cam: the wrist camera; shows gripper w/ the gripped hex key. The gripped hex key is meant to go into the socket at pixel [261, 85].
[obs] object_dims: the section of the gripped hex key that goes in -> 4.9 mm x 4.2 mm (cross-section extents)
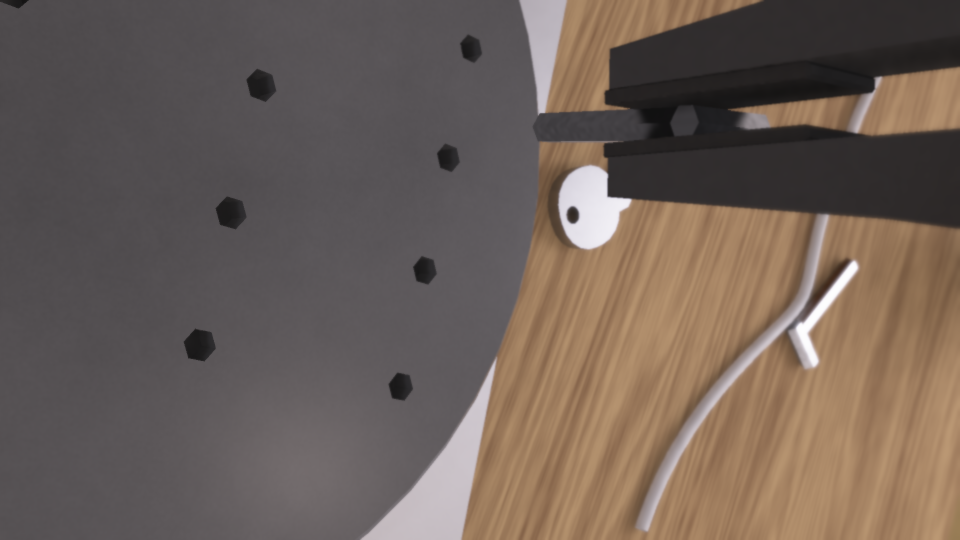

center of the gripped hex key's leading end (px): (544, 127)
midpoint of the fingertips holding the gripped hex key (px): (638, 129)
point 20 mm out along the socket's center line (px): (320, 67)
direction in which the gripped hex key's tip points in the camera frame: [-0.56, -0.10, 0.82]
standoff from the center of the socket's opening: 38.4 mm
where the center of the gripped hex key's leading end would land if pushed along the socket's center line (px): (404, 149)
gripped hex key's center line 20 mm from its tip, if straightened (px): (641, 112)

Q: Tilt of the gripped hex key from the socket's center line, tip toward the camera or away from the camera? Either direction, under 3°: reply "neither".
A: away

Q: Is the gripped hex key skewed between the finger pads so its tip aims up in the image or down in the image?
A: up

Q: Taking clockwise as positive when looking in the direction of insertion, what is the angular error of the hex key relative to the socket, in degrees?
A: -14°

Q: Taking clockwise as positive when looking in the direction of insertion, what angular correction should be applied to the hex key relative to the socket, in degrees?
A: 14°

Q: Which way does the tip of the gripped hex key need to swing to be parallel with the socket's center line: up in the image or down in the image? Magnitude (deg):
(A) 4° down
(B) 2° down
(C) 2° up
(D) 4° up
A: A

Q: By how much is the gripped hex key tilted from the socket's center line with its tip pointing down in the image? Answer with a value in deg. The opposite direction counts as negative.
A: -4

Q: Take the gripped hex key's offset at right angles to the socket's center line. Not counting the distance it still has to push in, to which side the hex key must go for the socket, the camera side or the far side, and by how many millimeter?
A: To the camera side, 24.8 mm.

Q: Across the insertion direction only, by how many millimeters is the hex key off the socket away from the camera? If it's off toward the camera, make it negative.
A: +24.8 mm
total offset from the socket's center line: 29.4 mm
